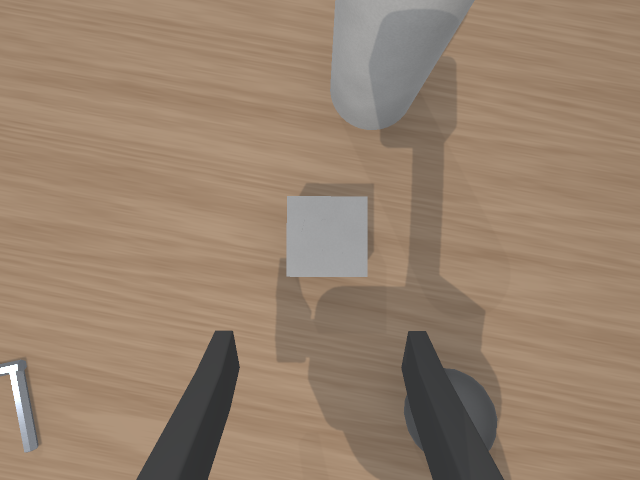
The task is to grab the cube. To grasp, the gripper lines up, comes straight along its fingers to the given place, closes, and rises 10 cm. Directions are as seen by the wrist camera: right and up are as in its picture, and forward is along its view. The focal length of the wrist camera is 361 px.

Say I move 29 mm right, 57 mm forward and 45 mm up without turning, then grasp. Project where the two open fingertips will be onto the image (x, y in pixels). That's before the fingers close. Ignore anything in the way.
(315, 231) and (433, 231)

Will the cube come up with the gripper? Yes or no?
No

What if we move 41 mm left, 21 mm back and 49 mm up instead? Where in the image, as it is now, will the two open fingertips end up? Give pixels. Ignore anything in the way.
(91, 212) and (290, 212)

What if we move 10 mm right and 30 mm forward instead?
(273, 329) and (410, 330)

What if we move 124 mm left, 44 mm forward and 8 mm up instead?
(4, 306) and (130, 307)

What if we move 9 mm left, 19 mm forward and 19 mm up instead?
(225, 291) and (373, 291)

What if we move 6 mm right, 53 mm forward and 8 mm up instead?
(271, 303) and (391, 304)

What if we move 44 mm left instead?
(117, 350) and (285, 350)

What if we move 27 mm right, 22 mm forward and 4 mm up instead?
(310, 324) and (454, 325)

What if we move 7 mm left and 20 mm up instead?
(216, 297) and (384, 297)
